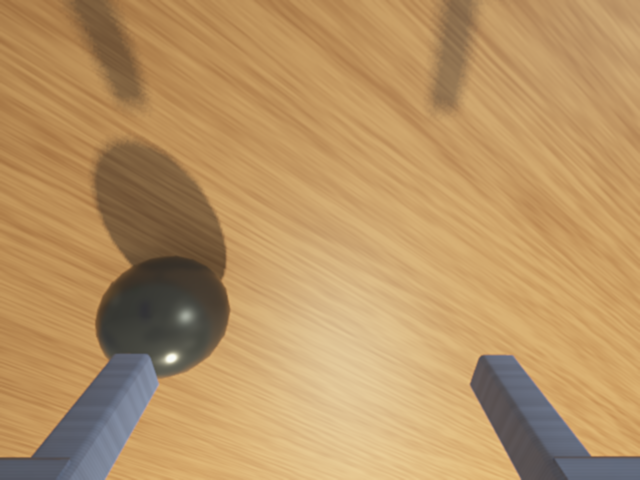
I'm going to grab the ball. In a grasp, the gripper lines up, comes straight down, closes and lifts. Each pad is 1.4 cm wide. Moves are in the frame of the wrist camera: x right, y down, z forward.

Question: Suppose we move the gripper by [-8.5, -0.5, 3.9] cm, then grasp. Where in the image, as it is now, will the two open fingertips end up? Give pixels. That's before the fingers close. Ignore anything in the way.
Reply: [16, 318] and [238, 319]

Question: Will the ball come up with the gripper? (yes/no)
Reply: yes
